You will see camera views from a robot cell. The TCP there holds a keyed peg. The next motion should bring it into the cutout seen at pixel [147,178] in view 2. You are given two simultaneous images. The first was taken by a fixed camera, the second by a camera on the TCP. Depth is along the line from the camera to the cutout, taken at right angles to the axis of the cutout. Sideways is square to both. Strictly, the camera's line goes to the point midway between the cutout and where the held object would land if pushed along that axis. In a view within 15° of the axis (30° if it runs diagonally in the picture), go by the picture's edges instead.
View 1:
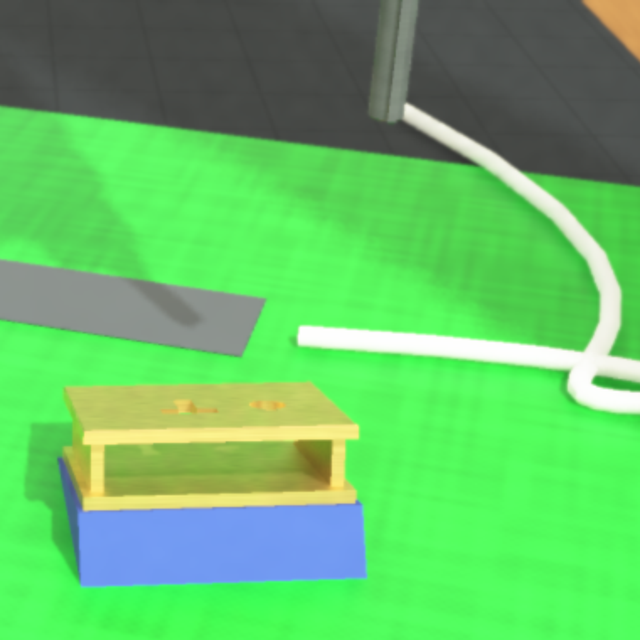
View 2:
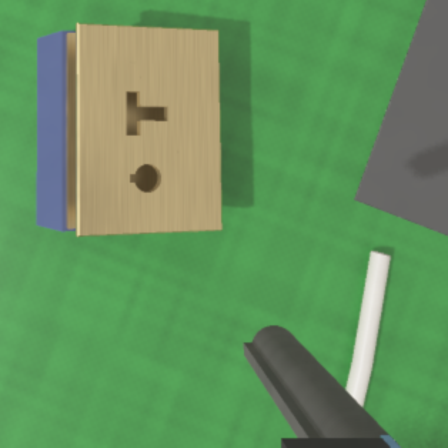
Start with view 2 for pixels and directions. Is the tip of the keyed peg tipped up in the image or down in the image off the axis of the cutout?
Up
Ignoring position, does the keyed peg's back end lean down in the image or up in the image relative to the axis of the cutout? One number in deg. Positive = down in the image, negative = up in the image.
+6.0
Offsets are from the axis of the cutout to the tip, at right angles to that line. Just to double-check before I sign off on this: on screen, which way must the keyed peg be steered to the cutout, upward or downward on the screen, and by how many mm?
Upward, 24 mm
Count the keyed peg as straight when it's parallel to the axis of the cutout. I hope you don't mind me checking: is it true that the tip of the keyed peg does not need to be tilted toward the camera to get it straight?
No
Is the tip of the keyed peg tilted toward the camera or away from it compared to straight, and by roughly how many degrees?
Away from the camera, 13.2°
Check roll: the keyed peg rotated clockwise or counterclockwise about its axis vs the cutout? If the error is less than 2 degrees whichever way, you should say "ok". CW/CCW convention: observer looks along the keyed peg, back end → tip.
ok
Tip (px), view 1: (385, 116)
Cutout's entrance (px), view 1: (267, 404)
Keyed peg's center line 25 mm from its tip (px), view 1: (398, 9)
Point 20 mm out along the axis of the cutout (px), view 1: (269, 321)
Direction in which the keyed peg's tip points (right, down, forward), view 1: [-0.04, 0.89, 0.46]
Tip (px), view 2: (273, 347)
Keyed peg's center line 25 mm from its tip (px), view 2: (331, 419)
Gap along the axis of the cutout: 6.8 cm
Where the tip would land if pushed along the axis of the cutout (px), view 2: (148, 265)
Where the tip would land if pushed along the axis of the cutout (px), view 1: (373, 402)
